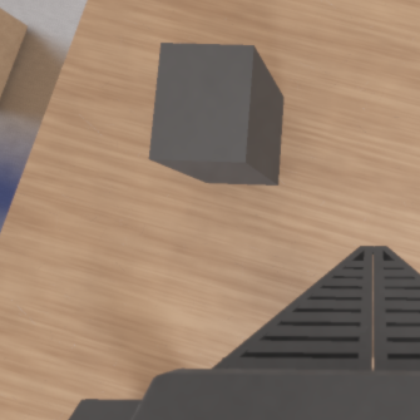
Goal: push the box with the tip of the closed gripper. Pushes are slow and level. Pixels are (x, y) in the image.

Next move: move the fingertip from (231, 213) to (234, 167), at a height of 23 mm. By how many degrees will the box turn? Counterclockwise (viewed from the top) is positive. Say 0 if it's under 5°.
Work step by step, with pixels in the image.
In the image, it goes mostly up.
The center of mass is at (227, 123). Projected to the push's height, it's at (237, 132).
The push's line passes through the center of mass.
Pushing up, through the center of mass, slides it with almost no turn.
Answer: 0
